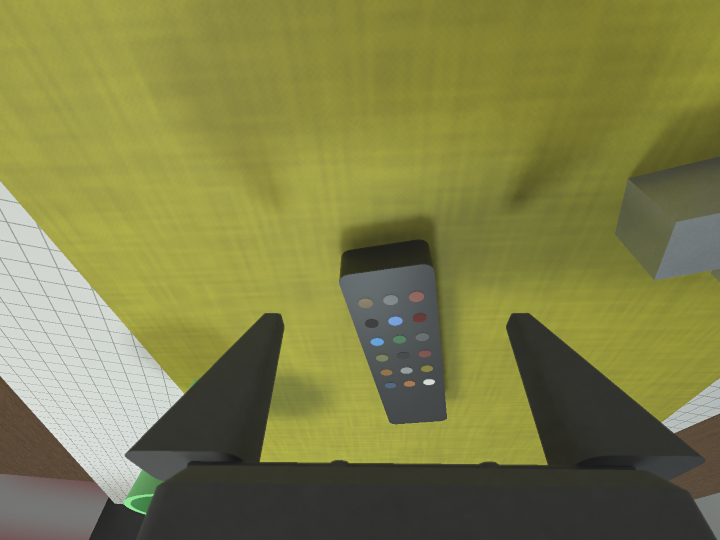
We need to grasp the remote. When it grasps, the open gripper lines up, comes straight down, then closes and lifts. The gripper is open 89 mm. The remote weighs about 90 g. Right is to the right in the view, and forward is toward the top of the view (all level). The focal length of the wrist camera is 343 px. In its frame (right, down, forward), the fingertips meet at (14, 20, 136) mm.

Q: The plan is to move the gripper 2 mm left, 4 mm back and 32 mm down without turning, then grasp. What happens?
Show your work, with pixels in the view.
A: Open fingertips: (293, 272) and (481, 271)
Their height above the table: 7 mm
Way in: clear.
The fingers overlap it by 11 mm from their tips.
Width at the pads: 43 mm
Once gripped, the pads press on it about 5° from head-on.
Weight: about 90 g
Center of mass: (404, 354), 68 mm horizontally from the middle of where it's gripped
The pads can hold that.
Answer: It's held firmly, and lifts cleanly.

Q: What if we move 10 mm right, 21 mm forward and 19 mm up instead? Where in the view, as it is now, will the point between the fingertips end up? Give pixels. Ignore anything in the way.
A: (433, 326)

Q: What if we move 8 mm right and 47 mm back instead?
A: (404, 380)

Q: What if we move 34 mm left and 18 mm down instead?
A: (314, 286)

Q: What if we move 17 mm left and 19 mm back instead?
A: (353, 346)
